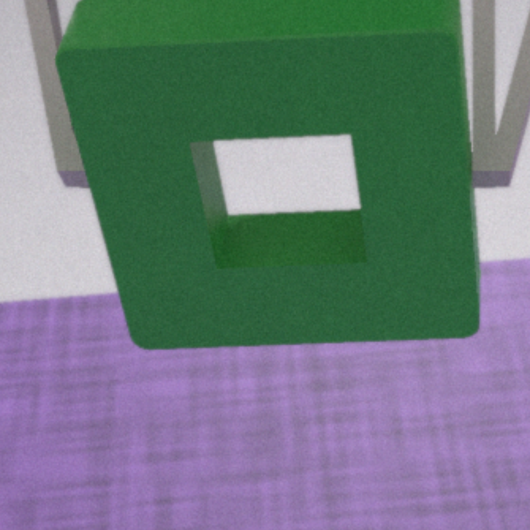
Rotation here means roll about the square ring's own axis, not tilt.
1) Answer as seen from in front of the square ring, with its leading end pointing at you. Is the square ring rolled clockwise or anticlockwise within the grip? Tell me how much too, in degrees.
3.5° anticlockwise
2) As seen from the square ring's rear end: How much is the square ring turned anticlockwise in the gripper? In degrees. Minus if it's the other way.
-3.5
